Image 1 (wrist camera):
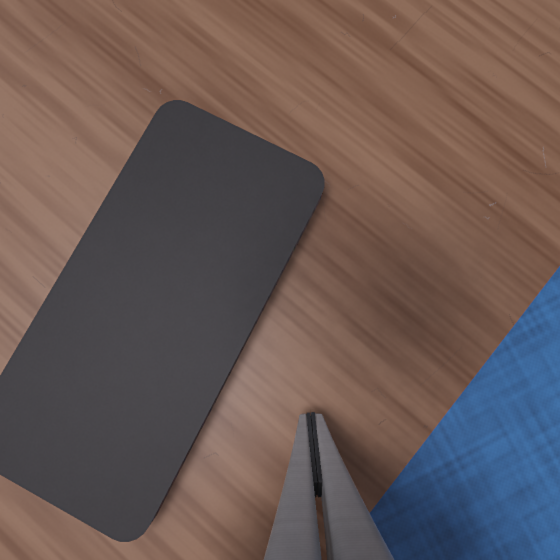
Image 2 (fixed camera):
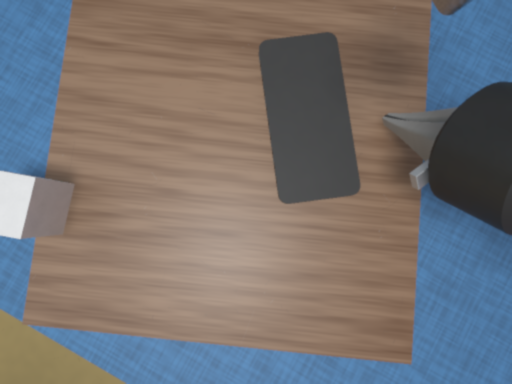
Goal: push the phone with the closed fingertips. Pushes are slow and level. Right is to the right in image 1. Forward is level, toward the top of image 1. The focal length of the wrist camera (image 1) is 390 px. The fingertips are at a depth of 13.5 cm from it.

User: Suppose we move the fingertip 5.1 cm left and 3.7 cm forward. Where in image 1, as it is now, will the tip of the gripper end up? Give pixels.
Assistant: (167, 311)

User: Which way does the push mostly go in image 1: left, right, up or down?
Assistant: left

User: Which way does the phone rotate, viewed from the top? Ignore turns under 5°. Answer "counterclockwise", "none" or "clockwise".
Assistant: none

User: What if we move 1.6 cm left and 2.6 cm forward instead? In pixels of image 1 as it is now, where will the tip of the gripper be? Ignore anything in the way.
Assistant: (264, 343)
